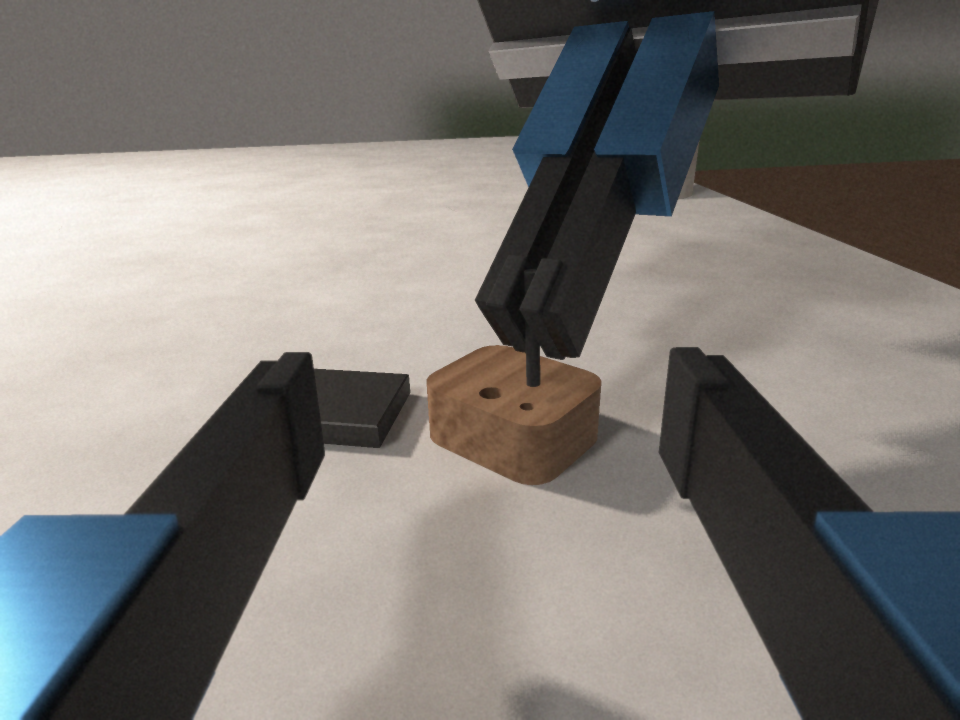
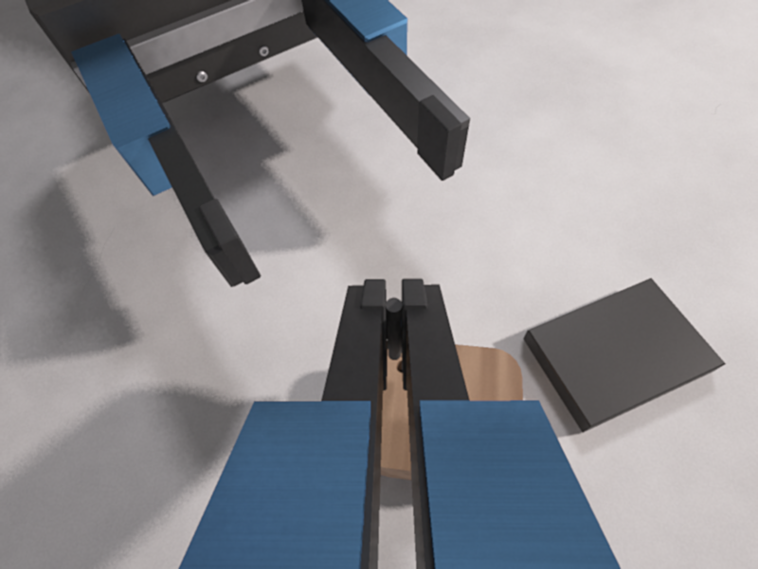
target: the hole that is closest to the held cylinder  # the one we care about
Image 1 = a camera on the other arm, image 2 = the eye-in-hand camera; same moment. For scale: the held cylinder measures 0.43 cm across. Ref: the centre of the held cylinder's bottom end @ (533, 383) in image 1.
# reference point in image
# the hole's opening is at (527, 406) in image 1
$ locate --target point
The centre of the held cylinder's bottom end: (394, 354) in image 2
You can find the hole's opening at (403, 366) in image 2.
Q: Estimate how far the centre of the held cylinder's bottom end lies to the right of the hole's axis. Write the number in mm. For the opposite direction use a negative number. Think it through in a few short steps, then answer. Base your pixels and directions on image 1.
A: Tip at (533, 383), hole at (527, 406)
Gap along the axis ≈ 9.4 mm
Pushed straight in, it lands at (532, 410)
Its miss has a component of 5.8 px to the right
Scale that way ≈ 3.17 px/mm
Offset = 5.8 / 3.17 = 1.8 mm
So: 1.8
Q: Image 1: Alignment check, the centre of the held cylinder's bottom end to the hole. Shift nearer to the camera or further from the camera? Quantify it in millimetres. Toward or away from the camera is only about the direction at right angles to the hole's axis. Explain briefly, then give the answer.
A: Image 1: tip at (533, 383), hole at (527, 406)
Image 2: tip at (394, 354), hole at (403, 366)
Let g be the gap along the axis, d the offset away from image 1's camera, and s the offset to the right in image 1
s ≈ 1.8 mm
In image 1 it looks 7.0 mm out along the axis: 0.86 g + 0.51 d = 7.0
In image 2 it looks 4.2 mm out along the axis: 0.34 g - 0.86 d - 0.39 s = 4.2
Solving: g = 9.3 mm, d = -2.0 mm
So: Further, 2.0 mm
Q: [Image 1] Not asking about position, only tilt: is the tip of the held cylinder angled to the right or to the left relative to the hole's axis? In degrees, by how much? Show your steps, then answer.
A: Tip at (533, 383)
30 mm back along its center line: (531, 291)
If it were straight, that would be at (535, 291)
The difference has a component of 3.3 px to the left
At about 3.49 px/mm, that's 3.3 / 3.49 = 0.9 mm
Its top leans asin(0.9 / 30) = 2° that way, so its tip points to the right
So: Right, 2 deg
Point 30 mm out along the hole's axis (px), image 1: (528, 319)
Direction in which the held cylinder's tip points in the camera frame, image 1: [0.06, 0.91, 0.41]
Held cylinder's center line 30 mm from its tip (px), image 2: (394, 314)
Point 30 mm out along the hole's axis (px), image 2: (400, 331)
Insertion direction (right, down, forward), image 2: [0.07, 0.50, 0.86]
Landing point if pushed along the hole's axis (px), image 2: (395, 364)
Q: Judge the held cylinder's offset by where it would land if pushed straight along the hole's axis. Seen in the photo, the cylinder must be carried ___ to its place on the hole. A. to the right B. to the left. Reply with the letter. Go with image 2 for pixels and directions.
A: A
